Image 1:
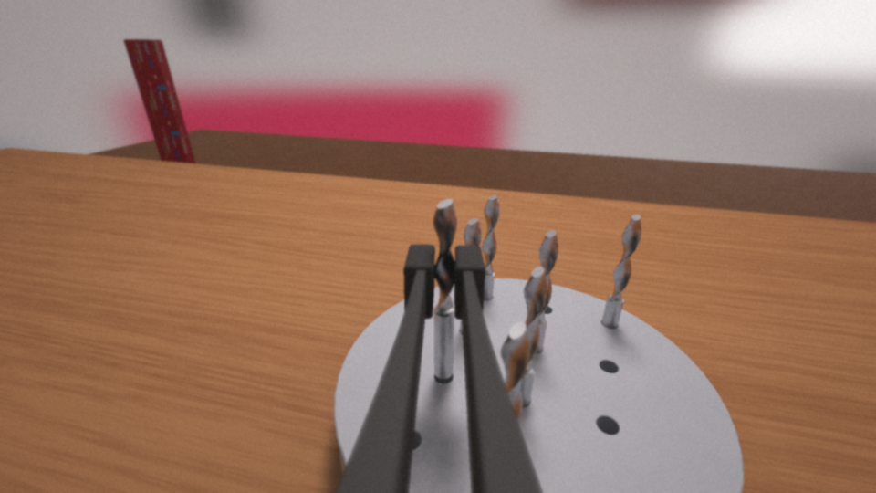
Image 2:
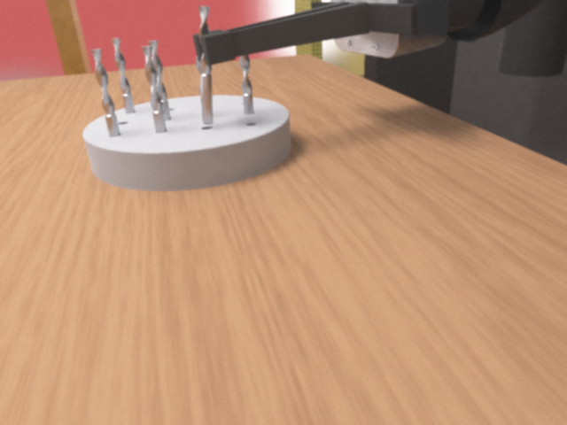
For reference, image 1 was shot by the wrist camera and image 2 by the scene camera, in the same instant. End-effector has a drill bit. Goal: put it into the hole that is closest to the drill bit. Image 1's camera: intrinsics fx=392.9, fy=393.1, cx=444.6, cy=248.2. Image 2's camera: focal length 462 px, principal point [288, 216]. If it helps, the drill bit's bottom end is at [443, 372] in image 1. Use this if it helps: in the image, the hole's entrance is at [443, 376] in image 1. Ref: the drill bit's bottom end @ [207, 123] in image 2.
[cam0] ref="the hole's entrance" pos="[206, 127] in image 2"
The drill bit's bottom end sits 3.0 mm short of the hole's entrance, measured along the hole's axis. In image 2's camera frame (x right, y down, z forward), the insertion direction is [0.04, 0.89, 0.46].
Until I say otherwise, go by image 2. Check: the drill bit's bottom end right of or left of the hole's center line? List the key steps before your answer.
Lower end at [207, 123], hole at [206, 127]
Gap along the axis ≈ 3.0 mm
Pushed straight in, it lands at [208, 127]
Its miss has a component of 1.4 px right
Scale that way ≈ 1.46 px/mm
Offset = 1.4 / 1.46 = 1.0 mm
Final answer: right
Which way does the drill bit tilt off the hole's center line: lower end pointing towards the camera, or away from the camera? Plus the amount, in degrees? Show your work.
If it were straight, the drill bit would be seen about 75° from end-on
It's seen about 76° from end-on
Its top leans 76 - 75 = 1° away from the camera, so its lower end points towards the camera
Final answer: 1° towards
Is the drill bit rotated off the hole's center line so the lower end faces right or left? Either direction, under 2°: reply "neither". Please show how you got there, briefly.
Lower end at [207, 123]
50 mm back along its center line: [205, 46]
If it were straight, that would be at [198, 47]
The difference has a component of 7.2 px right
At about 1.57 px/mm, that's 7.2 / 1.57 = 4.6 mm
Its top leans asin(4.6 / 50) = 5° that way, so its lower end points left
Final answer: left
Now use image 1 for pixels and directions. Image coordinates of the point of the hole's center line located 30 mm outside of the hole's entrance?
[444, 315]
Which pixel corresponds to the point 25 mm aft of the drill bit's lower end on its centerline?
[444, 325]
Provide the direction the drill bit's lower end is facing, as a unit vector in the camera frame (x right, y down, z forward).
[-0.01, 0.85, 0.53]
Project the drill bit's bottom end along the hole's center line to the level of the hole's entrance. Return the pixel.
[443, 378]
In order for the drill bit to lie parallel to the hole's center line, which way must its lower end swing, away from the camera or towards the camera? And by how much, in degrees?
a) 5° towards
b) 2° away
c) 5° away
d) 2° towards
a
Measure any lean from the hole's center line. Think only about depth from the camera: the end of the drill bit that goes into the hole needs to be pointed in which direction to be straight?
Toward the camera
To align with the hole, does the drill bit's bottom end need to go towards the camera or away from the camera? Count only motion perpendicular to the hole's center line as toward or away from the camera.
away
